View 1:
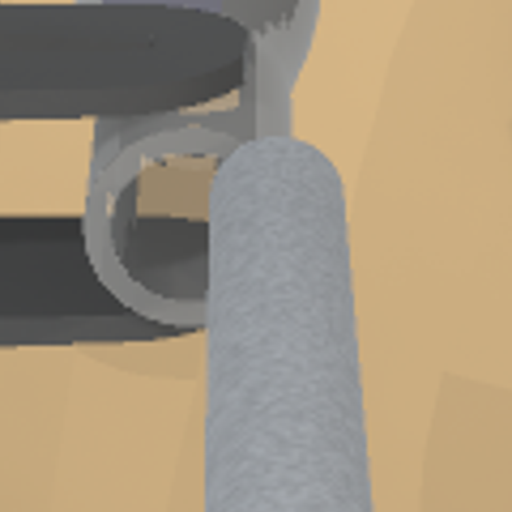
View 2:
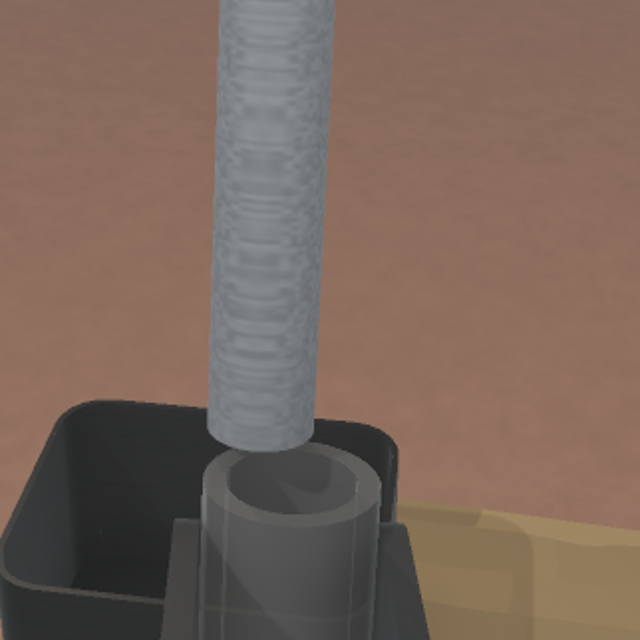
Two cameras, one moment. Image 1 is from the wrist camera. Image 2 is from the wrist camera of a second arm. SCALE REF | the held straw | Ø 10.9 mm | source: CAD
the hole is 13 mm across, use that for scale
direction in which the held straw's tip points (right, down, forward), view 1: [-0.02, -0.34, 0.94]
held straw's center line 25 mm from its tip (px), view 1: (281, 326)

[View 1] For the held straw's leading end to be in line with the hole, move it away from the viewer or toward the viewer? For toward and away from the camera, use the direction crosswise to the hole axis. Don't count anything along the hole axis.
away

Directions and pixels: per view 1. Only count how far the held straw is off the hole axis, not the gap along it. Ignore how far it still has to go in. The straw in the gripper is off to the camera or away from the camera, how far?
To the camera, 3.4 mm.
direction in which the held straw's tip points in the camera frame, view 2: [-0.03, 0.96, 0.27]
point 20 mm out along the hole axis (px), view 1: (187, 328)
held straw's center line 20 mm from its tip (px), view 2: (268, 240)
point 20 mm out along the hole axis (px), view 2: (300, 288)

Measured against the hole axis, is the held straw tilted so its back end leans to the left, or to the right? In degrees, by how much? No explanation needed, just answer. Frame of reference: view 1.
0°
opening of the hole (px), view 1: (190, 228)
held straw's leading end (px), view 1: (276, 199)
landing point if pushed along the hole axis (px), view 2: (259, 446)
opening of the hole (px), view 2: (291, 481)
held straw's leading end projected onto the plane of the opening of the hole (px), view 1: (276, 189)
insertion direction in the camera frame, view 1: [-0.02, -0.34, 0.94]
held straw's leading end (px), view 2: (260, 427)

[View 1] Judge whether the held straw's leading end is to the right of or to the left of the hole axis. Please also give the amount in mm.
7.0 mm right

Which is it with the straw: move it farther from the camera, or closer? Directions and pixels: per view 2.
Move it closer to the camera, 7.0 mm.

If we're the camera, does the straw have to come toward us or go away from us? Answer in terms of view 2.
toward us
